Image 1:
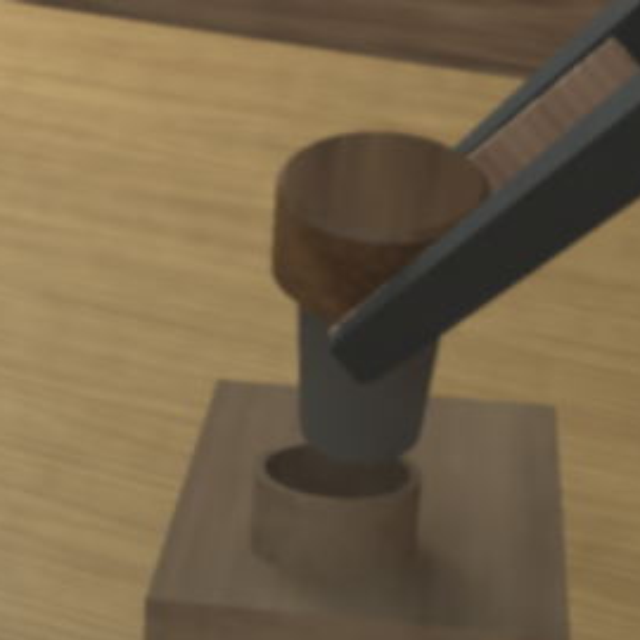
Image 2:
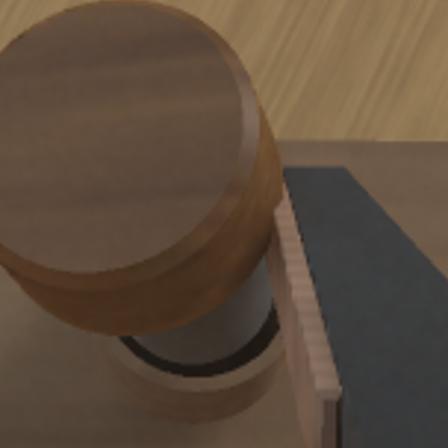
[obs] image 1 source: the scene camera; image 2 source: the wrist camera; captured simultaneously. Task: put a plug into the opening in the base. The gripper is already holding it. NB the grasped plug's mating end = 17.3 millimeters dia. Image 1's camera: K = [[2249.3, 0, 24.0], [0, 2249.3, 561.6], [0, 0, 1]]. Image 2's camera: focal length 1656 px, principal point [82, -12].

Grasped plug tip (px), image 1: [359, 426]
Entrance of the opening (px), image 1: [337, 469]
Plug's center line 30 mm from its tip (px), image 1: [380, 215]
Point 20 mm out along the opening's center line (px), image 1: [349, 316]
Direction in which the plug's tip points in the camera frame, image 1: [0.02, 0.77, 0.64]
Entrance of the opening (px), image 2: [194, 286]
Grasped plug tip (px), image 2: [196, 286]
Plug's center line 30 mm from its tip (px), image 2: [114, 157]
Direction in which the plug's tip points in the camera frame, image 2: [0.27, 0.49, 0.83]
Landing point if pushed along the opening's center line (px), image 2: [193, 308]
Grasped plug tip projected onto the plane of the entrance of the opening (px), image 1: [356, 472]
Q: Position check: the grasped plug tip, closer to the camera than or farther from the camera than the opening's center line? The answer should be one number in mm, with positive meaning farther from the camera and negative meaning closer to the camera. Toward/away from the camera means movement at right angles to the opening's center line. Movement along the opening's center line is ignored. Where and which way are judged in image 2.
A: -2.3
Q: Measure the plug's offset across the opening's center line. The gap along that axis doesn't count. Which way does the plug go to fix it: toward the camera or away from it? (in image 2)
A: Away from the camera, 2.3 mm.
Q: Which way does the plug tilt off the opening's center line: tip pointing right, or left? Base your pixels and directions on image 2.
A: Right
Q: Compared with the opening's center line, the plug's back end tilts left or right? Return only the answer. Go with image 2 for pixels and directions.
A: Left
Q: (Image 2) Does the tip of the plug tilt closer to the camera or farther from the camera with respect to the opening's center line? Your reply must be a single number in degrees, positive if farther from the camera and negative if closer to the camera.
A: 3
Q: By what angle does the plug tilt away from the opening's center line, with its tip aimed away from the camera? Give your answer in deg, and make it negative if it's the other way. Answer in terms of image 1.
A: 15
